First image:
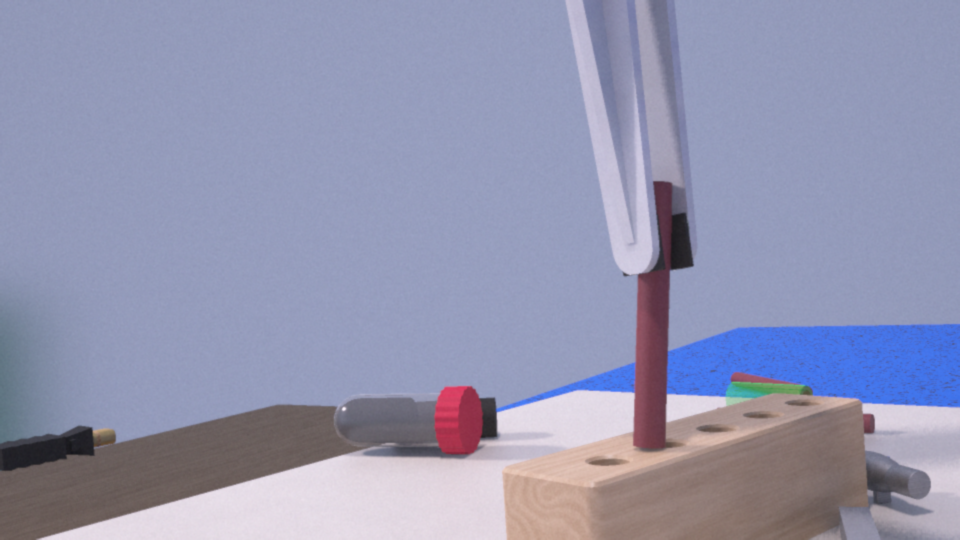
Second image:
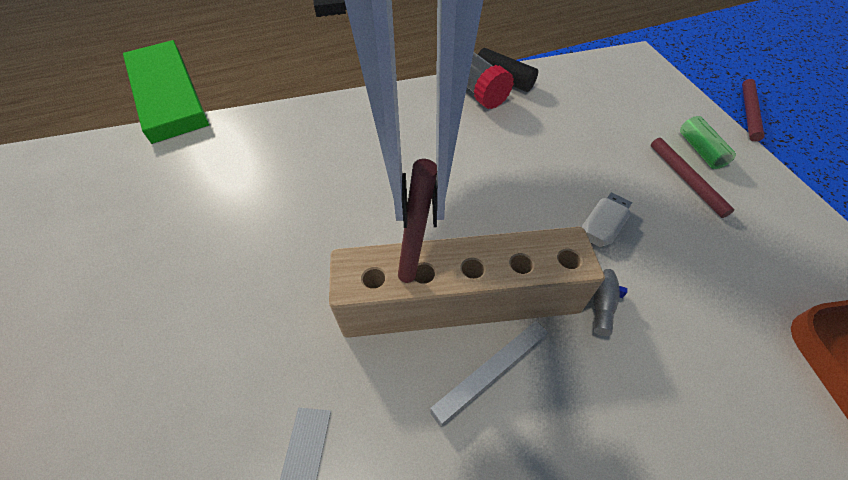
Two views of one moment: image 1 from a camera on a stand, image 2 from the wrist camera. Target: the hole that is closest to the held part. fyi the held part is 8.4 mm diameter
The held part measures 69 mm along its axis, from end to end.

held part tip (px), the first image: [649, 446]
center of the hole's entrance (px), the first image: [666, 443]
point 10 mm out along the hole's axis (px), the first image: [664, 405]
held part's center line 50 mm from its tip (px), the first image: [654, 254]
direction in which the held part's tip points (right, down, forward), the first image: [-0.04, 1.00, -0.06]
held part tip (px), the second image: [406, 275]
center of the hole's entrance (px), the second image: [423, 273]
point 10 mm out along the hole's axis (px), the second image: [423, 261]
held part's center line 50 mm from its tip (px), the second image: [418, 205]
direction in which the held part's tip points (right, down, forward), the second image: [-0.12, 0.58, 0.80]
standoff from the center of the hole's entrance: 0.7 mm
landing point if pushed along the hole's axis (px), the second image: [406, 275]
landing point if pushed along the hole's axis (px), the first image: [649, 449]
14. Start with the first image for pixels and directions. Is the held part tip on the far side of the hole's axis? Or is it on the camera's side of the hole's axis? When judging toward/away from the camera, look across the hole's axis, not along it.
camera's side
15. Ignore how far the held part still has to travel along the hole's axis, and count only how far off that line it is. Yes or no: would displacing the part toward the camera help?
No
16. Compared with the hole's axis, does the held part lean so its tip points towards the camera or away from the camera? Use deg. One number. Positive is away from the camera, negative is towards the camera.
-6
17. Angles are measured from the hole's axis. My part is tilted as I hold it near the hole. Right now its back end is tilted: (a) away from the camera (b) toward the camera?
a
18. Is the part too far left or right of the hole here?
left
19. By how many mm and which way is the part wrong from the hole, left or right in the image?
4.5 mm left
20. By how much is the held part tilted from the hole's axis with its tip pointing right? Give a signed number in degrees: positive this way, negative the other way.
-5
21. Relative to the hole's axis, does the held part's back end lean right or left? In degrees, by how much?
right, 5 deg
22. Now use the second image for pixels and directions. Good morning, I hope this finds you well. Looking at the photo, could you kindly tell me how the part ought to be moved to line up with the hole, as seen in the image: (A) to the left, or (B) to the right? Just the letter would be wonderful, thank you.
B
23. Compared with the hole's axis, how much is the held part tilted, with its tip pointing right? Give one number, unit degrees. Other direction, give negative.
-8
